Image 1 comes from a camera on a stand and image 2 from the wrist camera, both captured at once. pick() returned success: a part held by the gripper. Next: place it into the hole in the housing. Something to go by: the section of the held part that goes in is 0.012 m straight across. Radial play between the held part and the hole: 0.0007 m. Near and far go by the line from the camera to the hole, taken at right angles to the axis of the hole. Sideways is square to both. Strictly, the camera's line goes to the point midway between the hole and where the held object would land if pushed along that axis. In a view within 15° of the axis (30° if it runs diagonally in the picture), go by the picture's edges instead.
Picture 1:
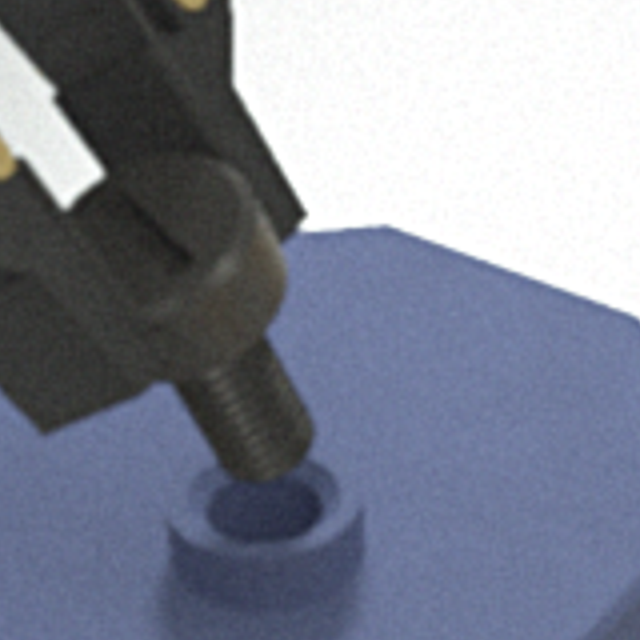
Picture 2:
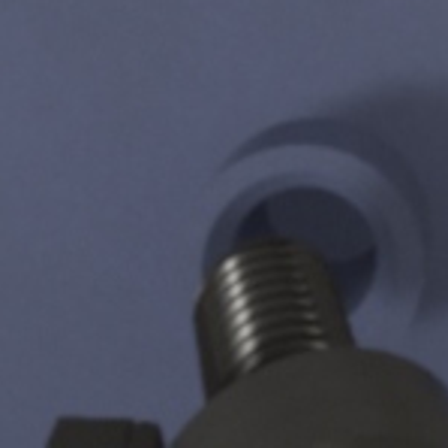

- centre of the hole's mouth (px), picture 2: (299, 268)
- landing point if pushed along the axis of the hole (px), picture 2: (278, 268)
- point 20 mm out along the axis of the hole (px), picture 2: (250, 378)
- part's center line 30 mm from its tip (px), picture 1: (165, 267)
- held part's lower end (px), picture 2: (264, 298)
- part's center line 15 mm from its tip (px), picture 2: (290, 409)
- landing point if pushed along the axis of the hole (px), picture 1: (270, 486)

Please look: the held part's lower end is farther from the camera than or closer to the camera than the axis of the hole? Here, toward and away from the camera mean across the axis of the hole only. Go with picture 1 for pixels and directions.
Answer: farther

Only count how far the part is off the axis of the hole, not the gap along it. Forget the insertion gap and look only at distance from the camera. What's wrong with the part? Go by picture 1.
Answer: Too far from the camera.
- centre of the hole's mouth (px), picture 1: (263, 496)

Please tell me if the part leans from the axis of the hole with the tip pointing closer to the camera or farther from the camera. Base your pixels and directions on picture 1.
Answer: farther

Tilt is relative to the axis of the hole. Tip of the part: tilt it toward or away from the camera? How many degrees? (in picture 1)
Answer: Toward, 13°

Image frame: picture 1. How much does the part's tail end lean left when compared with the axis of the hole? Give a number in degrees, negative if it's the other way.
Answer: 17

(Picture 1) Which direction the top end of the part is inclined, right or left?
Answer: It is inclined to the left.
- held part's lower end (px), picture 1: (267, 443)

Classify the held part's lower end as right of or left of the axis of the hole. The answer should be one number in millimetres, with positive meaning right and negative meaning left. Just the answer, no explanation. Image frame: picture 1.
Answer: 0.9
